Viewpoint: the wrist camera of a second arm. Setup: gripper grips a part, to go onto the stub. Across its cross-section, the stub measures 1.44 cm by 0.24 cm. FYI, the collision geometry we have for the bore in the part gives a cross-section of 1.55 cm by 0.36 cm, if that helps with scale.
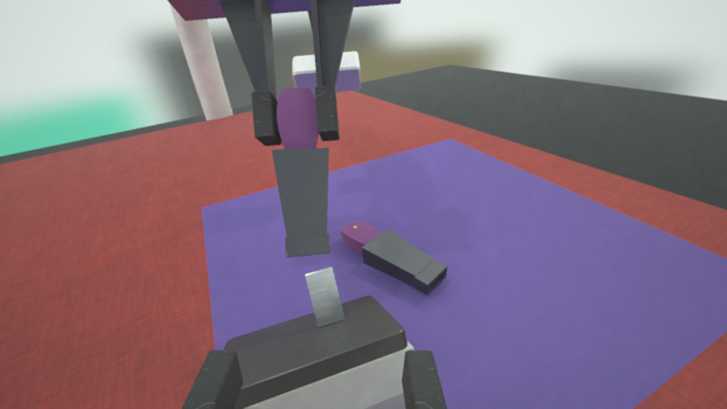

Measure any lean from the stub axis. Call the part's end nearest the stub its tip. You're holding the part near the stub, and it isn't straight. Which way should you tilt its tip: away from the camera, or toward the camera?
away
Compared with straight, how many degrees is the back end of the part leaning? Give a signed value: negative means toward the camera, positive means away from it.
+4°
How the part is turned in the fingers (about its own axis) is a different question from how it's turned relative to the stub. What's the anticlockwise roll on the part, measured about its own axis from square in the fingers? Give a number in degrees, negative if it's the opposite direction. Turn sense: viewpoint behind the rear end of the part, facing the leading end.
11
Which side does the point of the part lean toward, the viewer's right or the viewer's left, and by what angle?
The viewer's left, 9°
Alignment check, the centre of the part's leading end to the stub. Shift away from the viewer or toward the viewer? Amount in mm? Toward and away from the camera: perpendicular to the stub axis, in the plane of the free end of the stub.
Unclear from this view: probably between 10 mm toward and 1 mm away. I'd look again from closer, or from another side.
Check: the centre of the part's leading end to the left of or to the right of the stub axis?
left
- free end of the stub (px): (318, 270)
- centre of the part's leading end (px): (308, 254)
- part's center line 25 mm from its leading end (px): (304, 206)
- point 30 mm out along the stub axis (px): (304, 213)
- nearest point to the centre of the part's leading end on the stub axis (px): (314, 253)
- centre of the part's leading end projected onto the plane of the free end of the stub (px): (312, 271)
